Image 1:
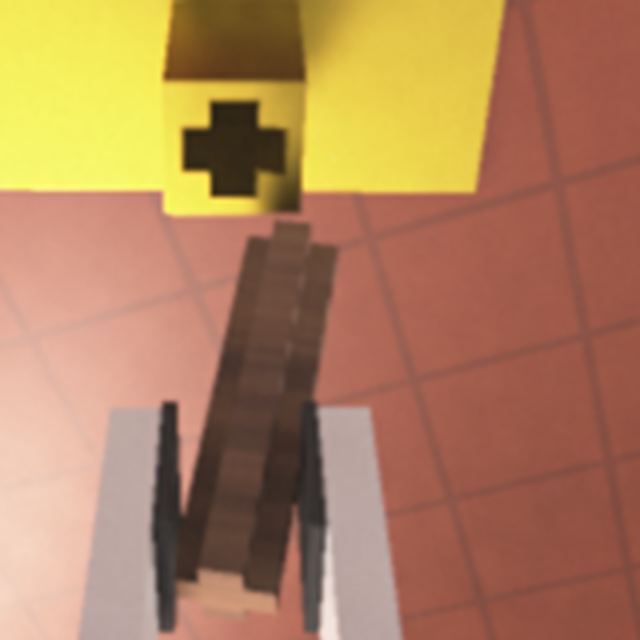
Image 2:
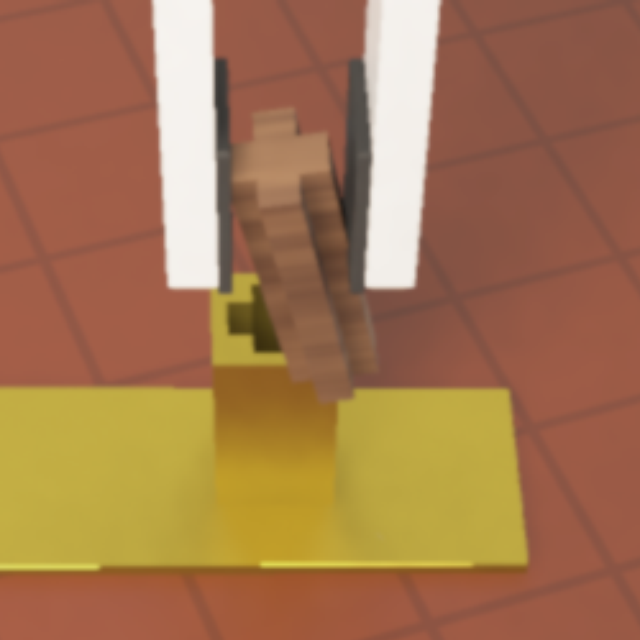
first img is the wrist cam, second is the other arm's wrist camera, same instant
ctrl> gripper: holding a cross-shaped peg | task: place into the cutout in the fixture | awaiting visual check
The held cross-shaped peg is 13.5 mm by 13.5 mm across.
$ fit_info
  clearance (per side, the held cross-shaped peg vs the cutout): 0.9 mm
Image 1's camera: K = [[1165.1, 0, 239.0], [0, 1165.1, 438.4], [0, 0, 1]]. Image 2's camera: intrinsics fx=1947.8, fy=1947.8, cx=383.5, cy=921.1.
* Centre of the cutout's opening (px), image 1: (233, 150)
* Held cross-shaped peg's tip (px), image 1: (292, 252)
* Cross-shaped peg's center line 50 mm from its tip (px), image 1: (231, 550)
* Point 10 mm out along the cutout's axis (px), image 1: (233, 183)
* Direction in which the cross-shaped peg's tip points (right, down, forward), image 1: [0.18, -0.84, 0.52]
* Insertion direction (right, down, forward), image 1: [0.00, -0.64, 0.77]
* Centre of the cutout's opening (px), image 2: (274, 318)
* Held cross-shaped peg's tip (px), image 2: (334, 361)
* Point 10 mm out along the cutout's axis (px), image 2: (275, 270)
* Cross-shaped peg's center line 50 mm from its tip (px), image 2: (284, 185)
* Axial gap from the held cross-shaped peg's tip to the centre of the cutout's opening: 4.6 mm
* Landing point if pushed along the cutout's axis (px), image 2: (333, 382)
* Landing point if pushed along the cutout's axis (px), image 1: (291, 237)
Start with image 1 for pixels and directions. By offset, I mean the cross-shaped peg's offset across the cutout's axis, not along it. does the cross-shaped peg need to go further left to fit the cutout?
yes
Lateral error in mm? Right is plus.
8.1 mm
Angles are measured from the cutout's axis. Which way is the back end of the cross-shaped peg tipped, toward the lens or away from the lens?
Away from the lens
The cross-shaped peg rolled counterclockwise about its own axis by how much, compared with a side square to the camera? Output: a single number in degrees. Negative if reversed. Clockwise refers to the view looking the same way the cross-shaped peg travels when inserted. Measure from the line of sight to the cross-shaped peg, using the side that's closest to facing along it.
7
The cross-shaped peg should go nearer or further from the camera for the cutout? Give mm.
Nearer, 14.5 mm.
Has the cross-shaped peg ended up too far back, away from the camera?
Yes
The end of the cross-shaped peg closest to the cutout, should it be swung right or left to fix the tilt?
It should be swung left.
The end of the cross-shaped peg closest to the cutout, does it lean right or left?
It leans right.
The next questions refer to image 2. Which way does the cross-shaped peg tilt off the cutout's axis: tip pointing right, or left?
Right
